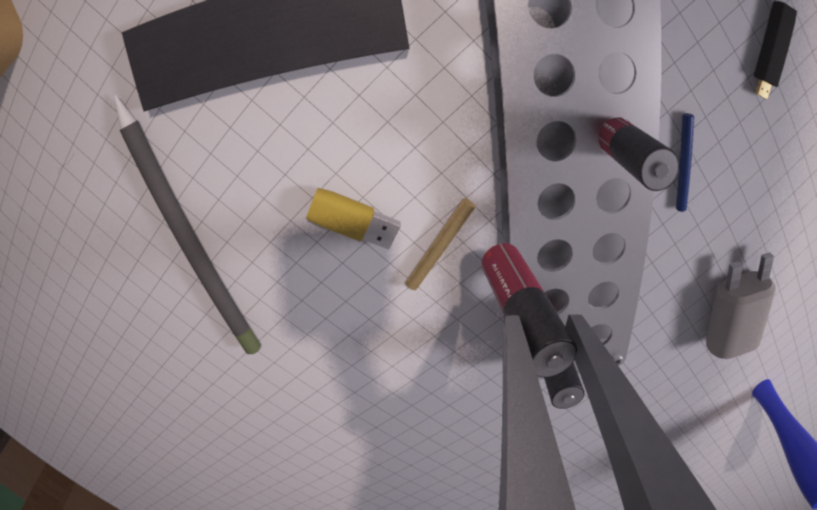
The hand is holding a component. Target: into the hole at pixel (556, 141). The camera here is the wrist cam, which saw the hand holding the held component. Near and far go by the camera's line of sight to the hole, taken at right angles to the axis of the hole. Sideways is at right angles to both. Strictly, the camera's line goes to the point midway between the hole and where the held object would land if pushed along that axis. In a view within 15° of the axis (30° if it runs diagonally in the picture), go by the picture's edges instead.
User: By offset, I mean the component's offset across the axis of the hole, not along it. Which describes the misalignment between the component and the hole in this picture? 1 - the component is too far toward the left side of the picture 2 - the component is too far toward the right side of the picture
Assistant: 1
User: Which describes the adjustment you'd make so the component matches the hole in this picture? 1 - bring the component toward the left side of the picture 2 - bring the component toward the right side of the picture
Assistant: 2
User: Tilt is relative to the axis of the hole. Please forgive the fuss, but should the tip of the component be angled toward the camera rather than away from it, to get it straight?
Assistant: No
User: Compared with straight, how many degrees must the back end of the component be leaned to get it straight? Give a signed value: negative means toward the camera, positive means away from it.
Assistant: -5°
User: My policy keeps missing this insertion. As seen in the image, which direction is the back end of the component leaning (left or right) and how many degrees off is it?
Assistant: Right, 6 degrees
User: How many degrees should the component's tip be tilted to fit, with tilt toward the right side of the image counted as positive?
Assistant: 6°
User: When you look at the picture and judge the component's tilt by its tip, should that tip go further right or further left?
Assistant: The tip should go further right.
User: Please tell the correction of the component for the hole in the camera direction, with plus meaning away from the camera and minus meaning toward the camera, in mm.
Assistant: -21.6 mm
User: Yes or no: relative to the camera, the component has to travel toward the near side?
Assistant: Yes
